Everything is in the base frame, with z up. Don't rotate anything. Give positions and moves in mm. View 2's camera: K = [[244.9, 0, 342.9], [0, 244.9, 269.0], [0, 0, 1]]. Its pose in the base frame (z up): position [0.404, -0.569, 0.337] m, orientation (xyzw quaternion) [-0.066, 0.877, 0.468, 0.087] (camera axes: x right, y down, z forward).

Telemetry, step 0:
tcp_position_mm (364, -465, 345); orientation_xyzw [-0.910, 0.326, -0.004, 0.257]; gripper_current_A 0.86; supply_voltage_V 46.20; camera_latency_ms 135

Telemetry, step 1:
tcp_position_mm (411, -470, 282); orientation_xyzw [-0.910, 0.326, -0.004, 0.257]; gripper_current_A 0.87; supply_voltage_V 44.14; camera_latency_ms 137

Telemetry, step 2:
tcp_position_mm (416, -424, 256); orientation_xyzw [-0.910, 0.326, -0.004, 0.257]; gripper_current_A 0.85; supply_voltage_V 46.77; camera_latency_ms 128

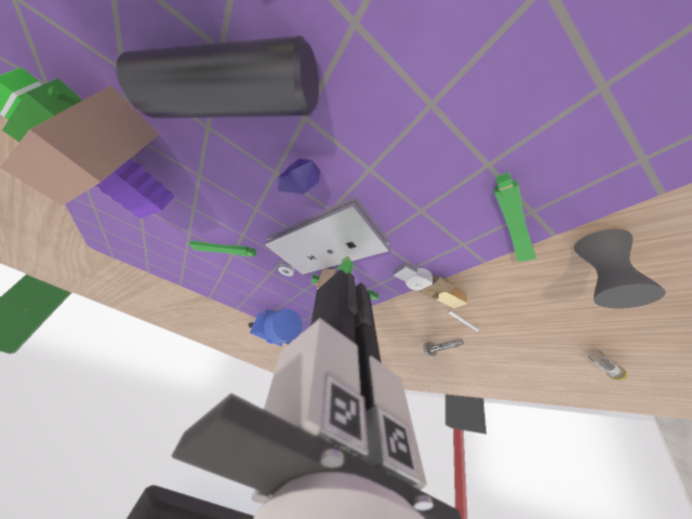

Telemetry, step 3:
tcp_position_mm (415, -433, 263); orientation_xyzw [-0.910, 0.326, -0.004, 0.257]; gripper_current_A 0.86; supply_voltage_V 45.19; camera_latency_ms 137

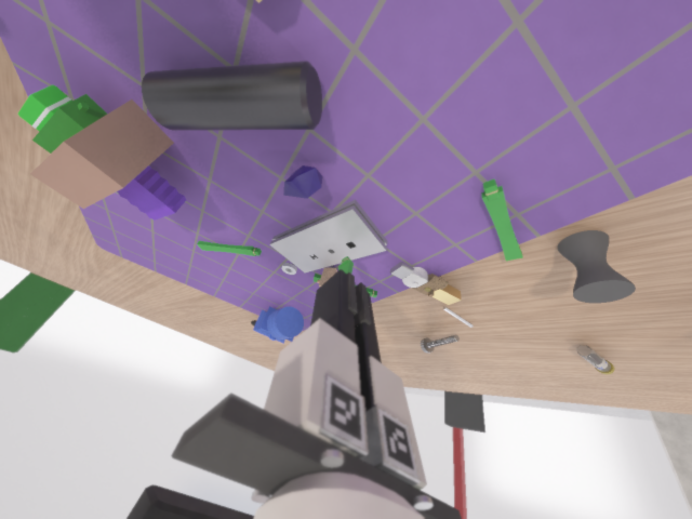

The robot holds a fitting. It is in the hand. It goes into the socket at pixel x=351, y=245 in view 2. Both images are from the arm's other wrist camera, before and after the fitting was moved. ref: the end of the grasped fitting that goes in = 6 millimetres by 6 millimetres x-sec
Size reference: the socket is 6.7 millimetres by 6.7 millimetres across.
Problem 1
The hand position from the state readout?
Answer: (415, -433, 263)
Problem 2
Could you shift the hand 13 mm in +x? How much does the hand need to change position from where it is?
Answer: (13, 0, 0)
